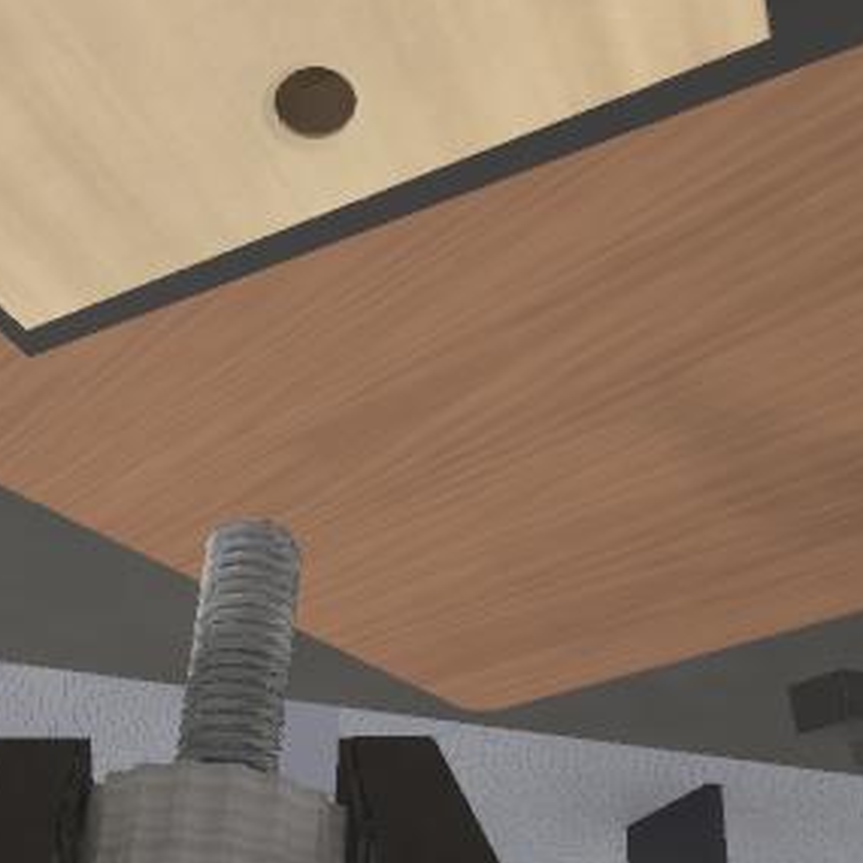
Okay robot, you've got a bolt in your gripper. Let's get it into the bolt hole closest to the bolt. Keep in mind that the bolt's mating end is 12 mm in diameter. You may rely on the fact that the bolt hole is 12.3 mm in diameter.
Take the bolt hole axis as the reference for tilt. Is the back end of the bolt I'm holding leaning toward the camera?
Yes.
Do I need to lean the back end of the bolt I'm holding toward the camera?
No.
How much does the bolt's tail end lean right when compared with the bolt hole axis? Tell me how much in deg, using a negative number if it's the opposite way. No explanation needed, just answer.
-2.0
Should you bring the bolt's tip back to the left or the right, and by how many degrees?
The left, 2.0°
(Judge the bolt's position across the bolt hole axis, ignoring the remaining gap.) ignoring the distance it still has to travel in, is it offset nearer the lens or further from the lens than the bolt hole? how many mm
nearer the lens, 2 mm
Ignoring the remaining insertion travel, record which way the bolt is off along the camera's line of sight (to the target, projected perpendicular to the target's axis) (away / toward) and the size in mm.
Toward, 2 mm
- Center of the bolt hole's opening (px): (314, 108)
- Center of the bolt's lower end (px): (255, 545)
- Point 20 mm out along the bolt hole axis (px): (307, 212)
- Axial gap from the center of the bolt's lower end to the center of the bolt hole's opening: 75 mm
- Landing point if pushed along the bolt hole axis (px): (293, 97)
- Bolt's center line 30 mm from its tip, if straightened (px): (235, 777)
